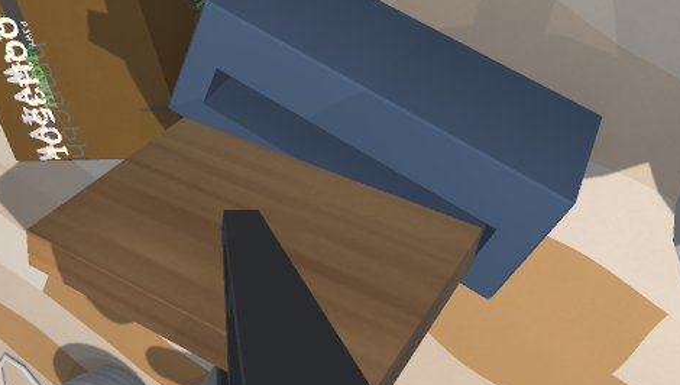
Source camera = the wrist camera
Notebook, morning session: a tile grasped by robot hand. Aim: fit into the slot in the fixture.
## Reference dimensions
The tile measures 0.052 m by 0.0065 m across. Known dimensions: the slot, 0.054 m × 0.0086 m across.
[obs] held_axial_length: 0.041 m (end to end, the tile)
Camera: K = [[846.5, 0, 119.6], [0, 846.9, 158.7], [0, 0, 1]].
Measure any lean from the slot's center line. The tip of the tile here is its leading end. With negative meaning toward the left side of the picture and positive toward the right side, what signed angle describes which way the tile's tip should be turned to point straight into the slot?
-6°
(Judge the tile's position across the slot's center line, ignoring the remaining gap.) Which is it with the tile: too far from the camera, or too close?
Too close to the camera, 3.4 mm.
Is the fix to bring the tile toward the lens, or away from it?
Away from the lens, 3.4 mm.
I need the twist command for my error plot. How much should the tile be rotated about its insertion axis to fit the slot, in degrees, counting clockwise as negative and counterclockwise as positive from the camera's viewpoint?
-17°
